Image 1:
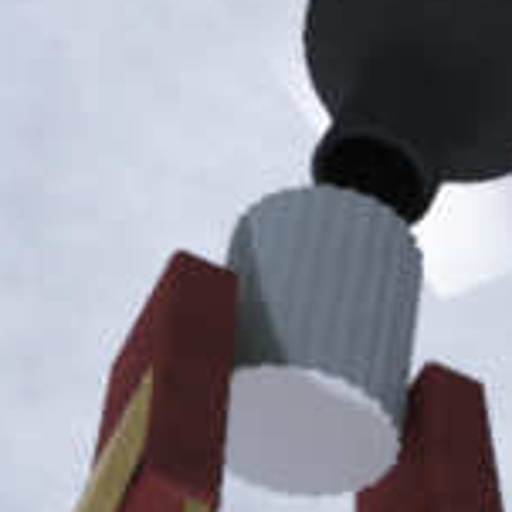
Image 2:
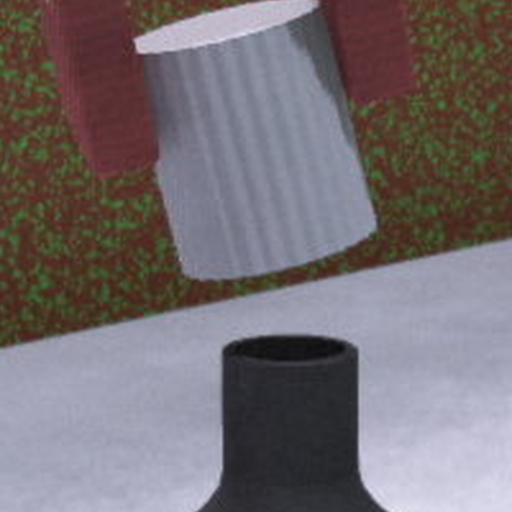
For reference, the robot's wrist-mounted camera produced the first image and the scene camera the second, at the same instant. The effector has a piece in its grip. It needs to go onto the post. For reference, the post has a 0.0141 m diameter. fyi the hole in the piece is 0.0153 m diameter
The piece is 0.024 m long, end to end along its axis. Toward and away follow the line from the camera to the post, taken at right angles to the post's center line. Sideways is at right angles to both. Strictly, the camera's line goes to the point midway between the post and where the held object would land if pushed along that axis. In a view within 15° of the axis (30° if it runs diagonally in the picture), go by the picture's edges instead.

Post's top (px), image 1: (371,181)
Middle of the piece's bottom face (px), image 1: (327,256)
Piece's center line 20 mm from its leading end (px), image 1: (298,405)
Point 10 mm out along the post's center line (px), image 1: (340,235)
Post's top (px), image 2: (289,348)
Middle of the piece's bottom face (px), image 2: (279,247)
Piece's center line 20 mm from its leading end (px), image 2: (231,59)
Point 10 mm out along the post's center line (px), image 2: (288,252)
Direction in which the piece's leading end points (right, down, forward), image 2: [0.22, 0.92, 0.32]
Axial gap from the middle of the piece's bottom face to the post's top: 9.8 mm
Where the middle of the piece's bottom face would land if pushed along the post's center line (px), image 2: (280,340)
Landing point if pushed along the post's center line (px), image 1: (356,203)

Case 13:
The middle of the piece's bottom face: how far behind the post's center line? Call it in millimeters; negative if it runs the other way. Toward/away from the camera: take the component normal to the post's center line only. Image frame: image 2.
3.6

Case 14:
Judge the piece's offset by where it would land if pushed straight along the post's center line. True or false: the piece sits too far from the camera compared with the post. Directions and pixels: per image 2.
True

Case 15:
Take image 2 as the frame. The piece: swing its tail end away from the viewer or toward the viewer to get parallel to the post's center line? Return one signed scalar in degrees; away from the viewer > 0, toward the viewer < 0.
2

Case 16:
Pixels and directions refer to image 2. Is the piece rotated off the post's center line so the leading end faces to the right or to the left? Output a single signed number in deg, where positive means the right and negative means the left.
14

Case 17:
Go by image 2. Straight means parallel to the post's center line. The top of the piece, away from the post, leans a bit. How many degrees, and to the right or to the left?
14° to the left

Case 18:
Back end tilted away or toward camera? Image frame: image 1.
away

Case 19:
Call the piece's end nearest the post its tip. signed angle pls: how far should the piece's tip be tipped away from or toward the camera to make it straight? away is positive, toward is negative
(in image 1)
+3°

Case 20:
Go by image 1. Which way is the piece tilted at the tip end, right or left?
Left

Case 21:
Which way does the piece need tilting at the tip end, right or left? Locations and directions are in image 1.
Right
